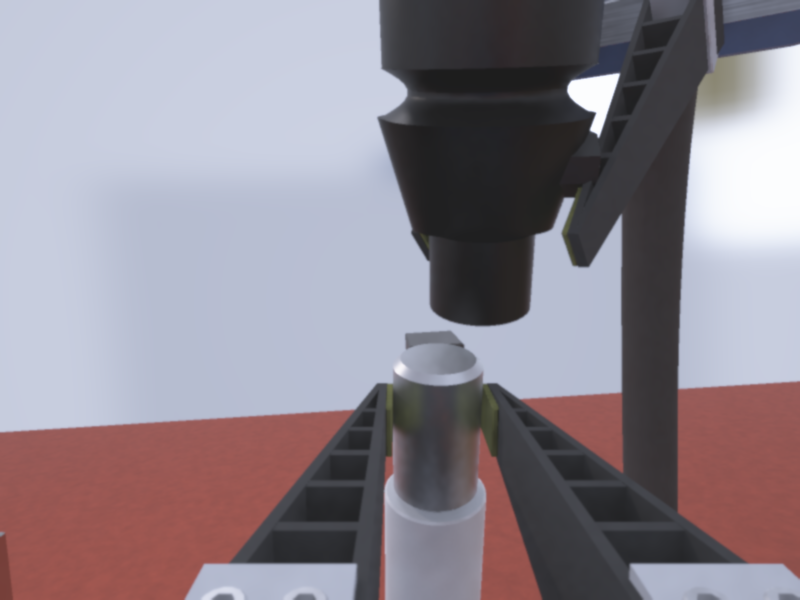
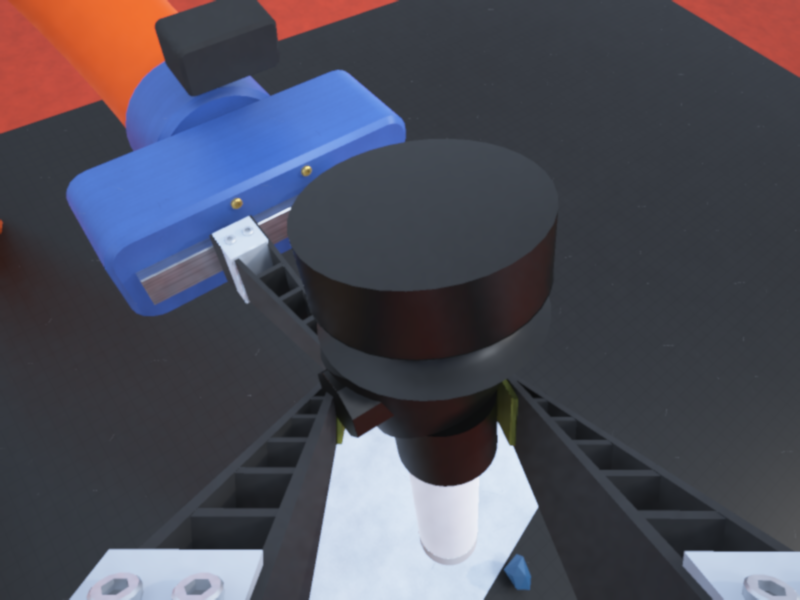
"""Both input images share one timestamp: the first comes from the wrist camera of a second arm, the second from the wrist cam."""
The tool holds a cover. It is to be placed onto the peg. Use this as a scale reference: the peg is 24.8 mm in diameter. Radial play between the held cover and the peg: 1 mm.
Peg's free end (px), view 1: (438, 358)
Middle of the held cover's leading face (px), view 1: (479, 304)
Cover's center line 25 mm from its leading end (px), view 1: (481, 225)
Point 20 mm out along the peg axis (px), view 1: (439, 288)
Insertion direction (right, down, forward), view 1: [0.00, 0.95, 0.32]
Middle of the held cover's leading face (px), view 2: (446, 441)
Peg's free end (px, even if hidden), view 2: (437, 384)
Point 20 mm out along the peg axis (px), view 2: (435, 348)
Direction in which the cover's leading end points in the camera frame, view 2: [0.12, 0.74, 0.66]
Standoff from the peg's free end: 7.8 mm
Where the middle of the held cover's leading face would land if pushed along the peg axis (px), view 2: (447, 453)
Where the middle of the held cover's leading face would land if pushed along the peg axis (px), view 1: (478, 328)
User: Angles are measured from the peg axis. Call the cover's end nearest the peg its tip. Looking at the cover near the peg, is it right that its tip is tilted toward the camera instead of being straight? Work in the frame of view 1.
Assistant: No
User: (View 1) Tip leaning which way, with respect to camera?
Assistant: Away from the camera.
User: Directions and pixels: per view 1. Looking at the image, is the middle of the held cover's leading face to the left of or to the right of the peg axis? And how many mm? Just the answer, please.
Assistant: Right, 11.3 mm
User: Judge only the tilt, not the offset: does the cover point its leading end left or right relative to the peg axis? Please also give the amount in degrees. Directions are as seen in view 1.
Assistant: Right, 1.0°
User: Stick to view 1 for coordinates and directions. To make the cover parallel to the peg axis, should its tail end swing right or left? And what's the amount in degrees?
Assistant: Right, 1.0°
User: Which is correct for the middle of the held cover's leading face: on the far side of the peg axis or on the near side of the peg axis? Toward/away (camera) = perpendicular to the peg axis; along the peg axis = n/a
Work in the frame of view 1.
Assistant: Far side
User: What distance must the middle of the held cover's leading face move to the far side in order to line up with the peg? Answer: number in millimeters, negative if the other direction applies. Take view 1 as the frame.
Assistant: -23.5
